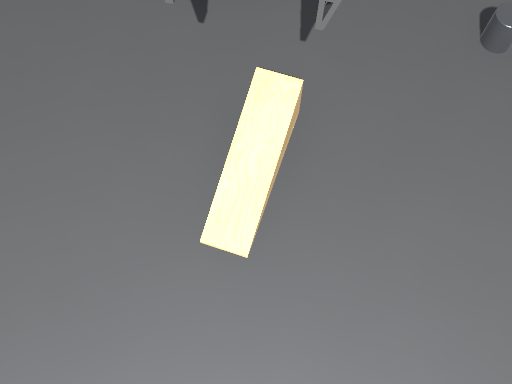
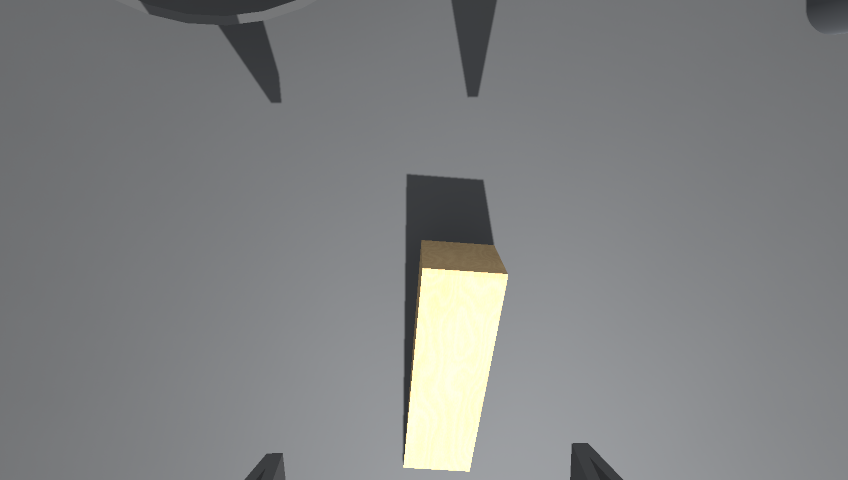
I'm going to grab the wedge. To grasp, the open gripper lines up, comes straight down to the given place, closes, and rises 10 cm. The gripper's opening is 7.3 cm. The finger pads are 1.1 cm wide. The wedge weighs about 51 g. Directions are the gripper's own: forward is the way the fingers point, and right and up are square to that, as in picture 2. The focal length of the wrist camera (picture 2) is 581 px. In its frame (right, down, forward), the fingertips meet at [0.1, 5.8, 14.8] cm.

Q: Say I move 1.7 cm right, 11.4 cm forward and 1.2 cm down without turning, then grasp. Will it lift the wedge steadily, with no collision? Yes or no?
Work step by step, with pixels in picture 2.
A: Open fingertips: [379, 329] and [541, 324]
Their height above the table: 1.0 cm
Way in: clear.
The fingers overlap it by 2.2 cm from their tips.
Width at the pads: 3.3 cm
Once gripped, the pads press on it about 5° from head-on.
Weight: about 51 g
Center of mass: [451, 340], 0.5 cm horizontally from the middle of where it's gripped
The pads can hold that.
Answer: Yes

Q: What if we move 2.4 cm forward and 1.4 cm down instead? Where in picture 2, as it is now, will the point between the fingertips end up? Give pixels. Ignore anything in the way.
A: [427, 454]
